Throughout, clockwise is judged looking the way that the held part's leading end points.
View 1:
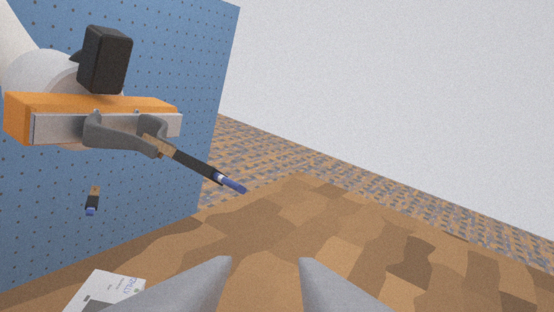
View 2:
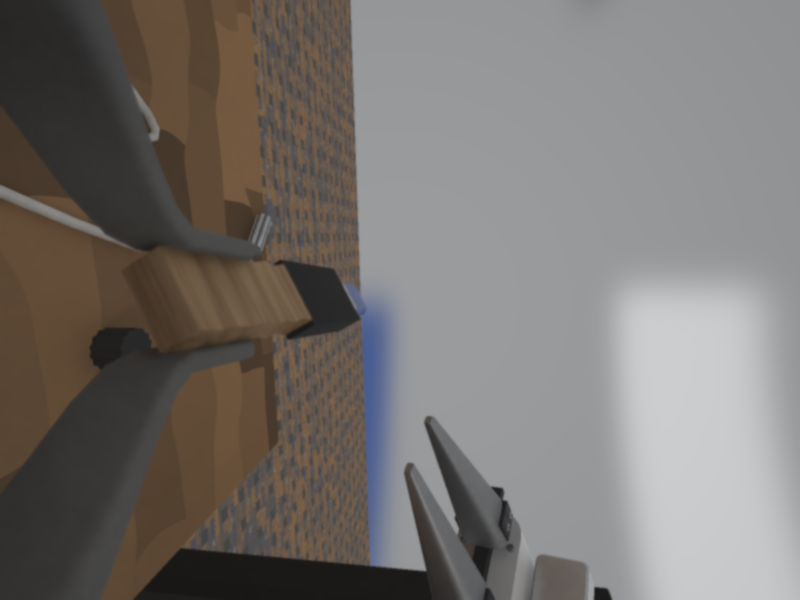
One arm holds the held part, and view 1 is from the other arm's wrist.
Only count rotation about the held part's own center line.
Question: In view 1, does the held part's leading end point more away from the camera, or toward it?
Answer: Toward
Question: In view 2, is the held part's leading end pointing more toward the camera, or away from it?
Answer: Away
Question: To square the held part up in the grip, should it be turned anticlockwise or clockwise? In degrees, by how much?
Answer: 29° clockwise
